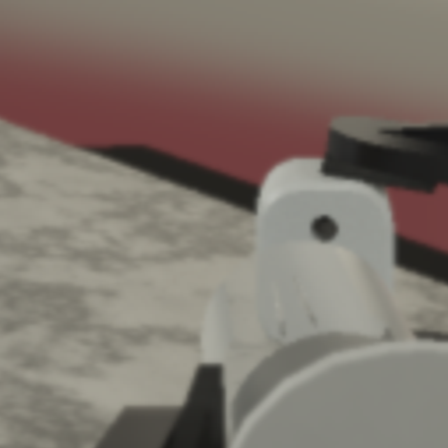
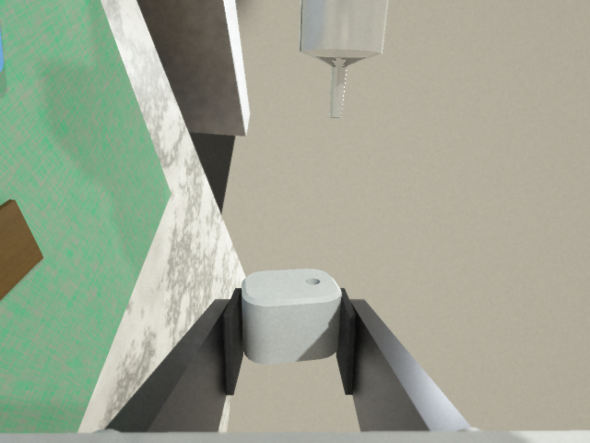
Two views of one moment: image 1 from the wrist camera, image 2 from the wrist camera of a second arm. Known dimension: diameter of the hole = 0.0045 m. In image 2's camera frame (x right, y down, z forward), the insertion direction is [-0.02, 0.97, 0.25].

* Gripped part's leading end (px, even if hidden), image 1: (286, 287)
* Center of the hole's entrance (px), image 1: (324, 229)
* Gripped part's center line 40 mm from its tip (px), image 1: (331, 432)
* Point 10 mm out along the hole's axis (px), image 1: (324, 247)
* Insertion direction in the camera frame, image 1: [-0.06, -0.20, 0.98]
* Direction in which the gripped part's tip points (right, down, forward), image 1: [-0.20, -0.21, 0.96]
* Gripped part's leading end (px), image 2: (335, 117)
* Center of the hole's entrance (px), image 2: (312, 281)
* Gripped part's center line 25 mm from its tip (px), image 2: (343, 13)
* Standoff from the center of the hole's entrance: 47 mm
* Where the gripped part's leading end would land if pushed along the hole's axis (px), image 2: (327, 274)
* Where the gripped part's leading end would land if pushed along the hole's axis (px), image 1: (295, 193)

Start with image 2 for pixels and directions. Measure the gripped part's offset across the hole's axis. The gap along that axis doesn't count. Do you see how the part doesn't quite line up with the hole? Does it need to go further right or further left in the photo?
It needs to go further left.

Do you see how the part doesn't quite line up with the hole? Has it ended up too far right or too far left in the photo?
It's ended up too far right.

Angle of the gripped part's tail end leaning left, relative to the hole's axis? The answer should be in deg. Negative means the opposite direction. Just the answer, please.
-1

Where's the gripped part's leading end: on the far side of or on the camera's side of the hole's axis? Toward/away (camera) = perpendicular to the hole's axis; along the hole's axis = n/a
Far side

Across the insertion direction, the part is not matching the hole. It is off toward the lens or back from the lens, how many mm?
Back from the lens, 6 mm.

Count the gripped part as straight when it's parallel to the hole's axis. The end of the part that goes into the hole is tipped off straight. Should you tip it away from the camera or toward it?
toward

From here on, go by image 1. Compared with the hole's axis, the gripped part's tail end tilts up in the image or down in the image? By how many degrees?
Down, 1°

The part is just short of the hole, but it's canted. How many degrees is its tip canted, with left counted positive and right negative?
+8°

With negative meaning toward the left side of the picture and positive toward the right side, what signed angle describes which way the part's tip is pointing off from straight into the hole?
-8°
